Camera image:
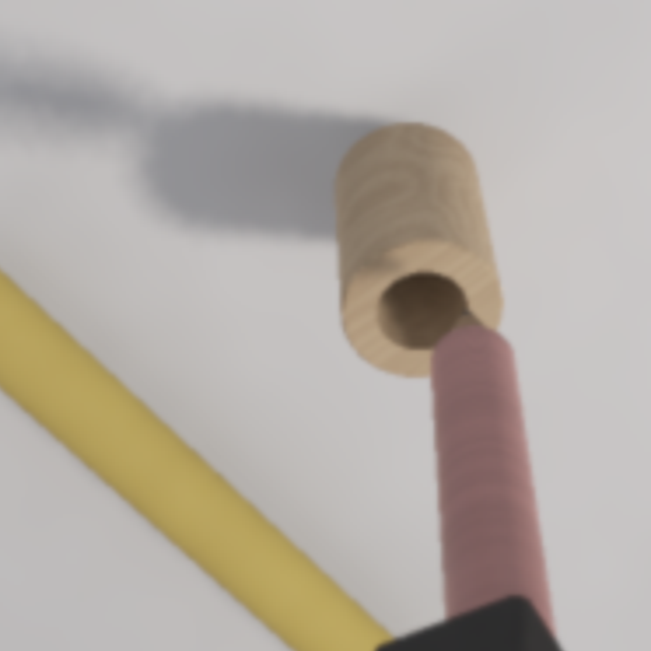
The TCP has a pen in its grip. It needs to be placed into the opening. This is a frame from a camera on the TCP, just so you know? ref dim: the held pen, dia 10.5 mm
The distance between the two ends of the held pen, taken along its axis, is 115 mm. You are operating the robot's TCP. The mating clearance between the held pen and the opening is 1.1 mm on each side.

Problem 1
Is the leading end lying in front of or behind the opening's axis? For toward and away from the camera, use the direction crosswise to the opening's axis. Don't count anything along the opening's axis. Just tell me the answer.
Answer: In front

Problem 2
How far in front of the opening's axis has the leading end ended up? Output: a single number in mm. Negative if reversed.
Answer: 5.1

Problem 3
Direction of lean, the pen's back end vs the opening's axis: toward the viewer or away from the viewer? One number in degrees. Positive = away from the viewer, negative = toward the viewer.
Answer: -5

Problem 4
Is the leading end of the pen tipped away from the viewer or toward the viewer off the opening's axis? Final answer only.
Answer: Away

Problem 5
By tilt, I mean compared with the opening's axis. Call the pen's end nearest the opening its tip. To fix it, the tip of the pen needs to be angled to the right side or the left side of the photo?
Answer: It needs to be angled to the left side.

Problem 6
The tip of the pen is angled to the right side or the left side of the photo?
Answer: It is angled to the right side.

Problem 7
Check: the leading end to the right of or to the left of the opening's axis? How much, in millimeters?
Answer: Right, 5.8 mm

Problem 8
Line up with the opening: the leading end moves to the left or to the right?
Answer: Left

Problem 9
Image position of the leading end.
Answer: (467, 312)

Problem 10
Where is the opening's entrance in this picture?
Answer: (422, 311)

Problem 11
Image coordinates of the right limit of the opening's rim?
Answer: (468, 303)

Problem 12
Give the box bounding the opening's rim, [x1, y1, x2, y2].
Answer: [376, 271, 469, 350]

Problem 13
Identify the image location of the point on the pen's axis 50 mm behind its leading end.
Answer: (491, 544)

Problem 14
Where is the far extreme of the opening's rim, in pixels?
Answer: (428, 349)

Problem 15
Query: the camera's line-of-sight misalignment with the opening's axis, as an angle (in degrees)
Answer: 33°

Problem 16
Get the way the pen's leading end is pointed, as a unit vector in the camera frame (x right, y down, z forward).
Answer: [-0.10, -0.33, 0.94]

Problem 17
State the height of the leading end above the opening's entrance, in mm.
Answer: 9.7 mm

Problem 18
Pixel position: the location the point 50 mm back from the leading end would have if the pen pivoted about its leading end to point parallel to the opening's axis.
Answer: (512, 576)

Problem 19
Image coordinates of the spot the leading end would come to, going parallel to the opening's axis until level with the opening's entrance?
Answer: (460, 272)
